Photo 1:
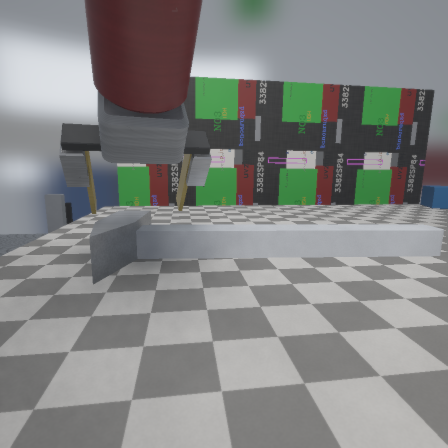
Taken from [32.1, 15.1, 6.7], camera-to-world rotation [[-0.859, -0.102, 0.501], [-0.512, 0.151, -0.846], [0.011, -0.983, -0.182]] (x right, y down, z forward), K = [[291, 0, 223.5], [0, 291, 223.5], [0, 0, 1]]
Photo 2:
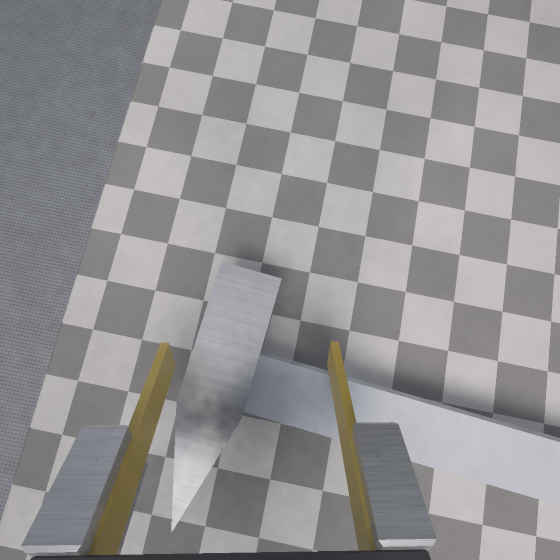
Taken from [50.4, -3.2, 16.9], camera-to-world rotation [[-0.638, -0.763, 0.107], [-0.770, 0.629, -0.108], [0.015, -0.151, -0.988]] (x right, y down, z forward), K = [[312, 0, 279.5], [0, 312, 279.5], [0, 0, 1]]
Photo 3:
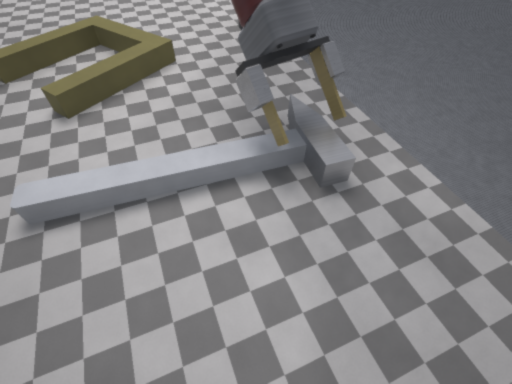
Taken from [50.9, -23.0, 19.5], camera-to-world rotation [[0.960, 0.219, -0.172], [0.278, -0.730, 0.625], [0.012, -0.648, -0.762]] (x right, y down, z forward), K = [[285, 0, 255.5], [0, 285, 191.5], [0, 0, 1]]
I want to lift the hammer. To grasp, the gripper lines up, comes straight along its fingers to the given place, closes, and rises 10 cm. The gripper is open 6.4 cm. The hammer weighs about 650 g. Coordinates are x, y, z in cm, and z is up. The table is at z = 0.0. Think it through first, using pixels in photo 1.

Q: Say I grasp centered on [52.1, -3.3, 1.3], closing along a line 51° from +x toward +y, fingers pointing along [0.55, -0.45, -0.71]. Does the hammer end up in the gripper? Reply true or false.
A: Open fingertips: [100, 230] and [172, 226]
Their height above the table: 1.3 cm
Way in: clear.
The fingers overlap it by 2.9 cm from their tips.
Width at the pads: 3.9 cm
Once gripped, the pads press on it head-on.
Weight: about 650 g
Center of mass: [144, 236]
The pads can hold that.
Answer: true
